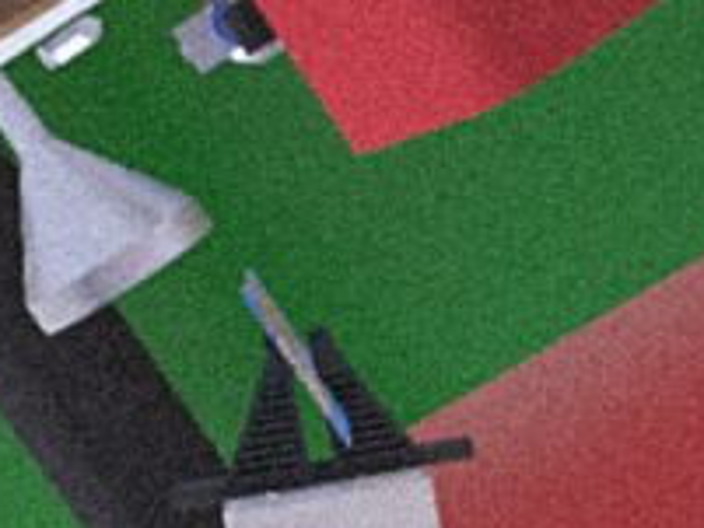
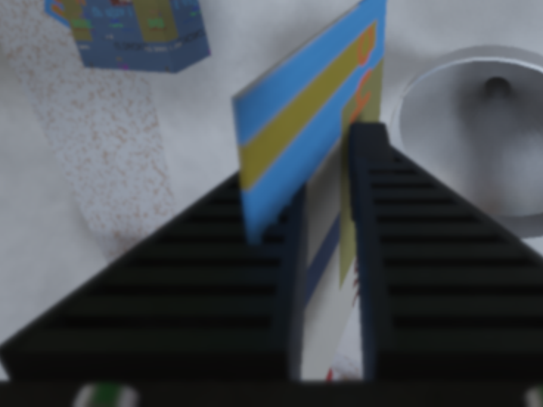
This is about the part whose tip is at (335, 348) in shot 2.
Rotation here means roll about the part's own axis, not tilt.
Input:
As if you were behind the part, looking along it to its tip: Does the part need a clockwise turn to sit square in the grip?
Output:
no
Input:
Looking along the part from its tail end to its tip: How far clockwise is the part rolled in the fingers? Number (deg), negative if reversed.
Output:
23.7
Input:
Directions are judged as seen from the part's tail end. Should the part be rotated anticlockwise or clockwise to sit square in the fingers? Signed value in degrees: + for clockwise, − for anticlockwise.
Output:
-23.7
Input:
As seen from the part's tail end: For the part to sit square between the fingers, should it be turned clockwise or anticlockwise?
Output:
anticlockwise
